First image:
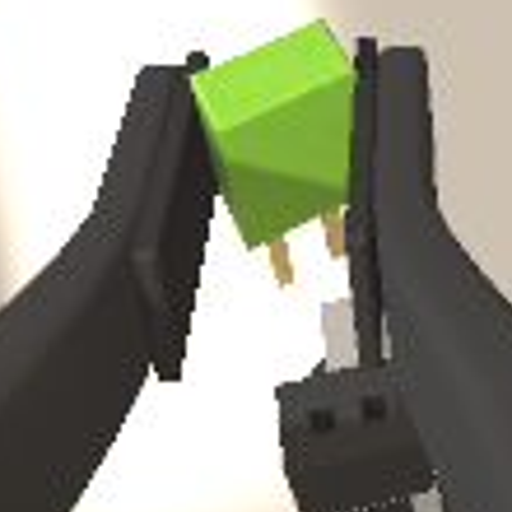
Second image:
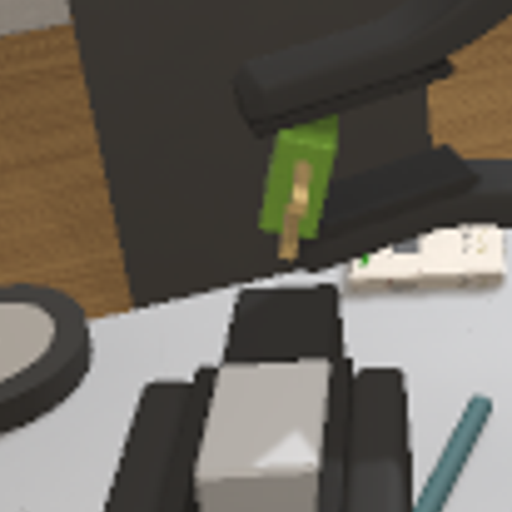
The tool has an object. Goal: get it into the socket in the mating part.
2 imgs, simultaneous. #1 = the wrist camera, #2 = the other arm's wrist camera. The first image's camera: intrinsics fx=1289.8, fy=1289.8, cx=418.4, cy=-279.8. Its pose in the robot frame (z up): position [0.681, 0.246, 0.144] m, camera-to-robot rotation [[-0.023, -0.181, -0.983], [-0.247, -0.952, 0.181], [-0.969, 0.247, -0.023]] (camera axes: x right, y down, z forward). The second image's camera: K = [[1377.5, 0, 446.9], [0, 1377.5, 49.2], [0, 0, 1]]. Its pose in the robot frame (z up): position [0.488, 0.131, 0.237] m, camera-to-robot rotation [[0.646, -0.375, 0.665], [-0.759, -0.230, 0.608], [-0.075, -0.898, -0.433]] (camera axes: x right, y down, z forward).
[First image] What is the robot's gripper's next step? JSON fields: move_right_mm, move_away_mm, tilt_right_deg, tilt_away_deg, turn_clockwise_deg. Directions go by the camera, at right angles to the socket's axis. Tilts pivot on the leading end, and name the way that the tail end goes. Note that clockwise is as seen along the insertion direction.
{"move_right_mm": -0.4, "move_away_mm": -2.0, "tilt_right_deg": -2, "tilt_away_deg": -2, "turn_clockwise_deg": 17}
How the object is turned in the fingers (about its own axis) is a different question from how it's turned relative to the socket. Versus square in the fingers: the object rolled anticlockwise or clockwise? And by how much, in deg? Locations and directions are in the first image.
26.1° anticlockwise
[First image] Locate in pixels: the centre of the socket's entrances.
(348, 412)
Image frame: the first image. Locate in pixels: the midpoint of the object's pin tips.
(311, 264)
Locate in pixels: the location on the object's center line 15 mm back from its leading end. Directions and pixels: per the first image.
(288, 155)
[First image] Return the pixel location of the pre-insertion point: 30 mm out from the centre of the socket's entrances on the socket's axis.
(300, 241)
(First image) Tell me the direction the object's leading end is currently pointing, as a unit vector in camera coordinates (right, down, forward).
[0.07, 0.82, 0.57]
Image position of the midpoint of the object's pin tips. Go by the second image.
(293, 230)
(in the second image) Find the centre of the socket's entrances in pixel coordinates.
(295, 356)
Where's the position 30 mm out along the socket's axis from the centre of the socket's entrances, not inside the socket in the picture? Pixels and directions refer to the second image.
(318, 196)
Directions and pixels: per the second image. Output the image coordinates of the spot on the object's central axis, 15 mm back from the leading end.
(299, 170)
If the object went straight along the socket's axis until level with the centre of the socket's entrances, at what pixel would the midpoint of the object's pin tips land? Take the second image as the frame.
(270, 358)
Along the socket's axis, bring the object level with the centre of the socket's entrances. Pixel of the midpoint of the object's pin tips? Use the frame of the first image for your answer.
(346, 390)
